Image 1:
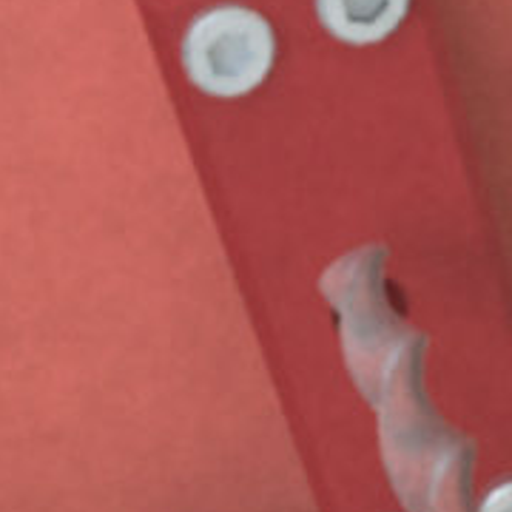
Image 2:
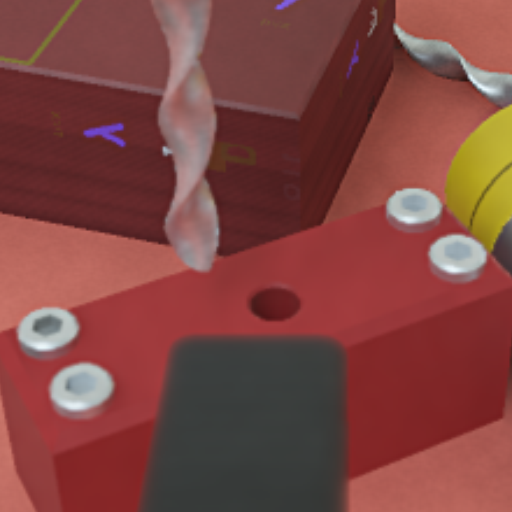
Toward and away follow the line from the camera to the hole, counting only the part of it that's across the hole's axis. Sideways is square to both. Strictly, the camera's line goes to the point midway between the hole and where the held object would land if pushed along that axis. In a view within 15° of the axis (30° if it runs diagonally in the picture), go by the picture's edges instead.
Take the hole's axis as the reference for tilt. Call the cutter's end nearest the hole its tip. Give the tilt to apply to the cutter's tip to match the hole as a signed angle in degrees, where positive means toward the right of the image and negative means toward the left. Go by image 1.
-2°
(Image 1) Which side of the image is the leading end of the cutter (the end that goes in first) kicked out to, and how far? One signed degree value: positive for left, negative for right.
-2°
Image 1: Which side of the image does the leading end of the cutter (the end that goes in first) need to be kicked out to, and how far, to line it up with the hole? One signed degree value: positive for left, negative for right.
2°
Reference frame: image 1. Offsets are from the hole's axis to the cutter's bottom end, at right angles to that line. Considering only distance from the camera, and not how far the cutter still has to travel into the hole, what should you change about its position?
Move it farther from the camera
